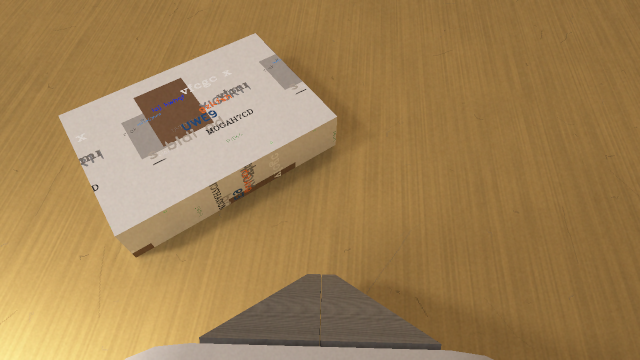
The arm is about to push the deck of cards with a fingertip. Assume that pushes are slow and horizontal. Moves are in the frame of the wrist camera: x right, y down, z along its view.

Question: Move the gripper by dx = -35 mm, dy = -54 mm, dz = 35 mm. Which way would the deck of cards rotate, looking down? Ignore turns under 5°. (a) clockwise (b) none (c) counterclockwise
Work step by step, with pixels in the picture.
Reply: The push goes from (321, 294) to (237, 139).
In the picture, it goes mostly up.
The center of mass is at (203, 130). Projected to the push's height, it's at (200, 124).
The push's line passes right of the center of mass.
Pushing up, right of the center of mass, turns it counterclockwise.
Answer: c

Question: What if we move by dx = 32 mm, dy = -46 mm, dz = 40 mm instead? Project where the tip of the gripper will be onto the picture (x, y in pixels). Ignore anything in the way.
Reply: (394, 159)

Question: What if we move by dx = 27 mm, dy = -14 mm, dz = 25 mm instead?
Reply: (390, 239)
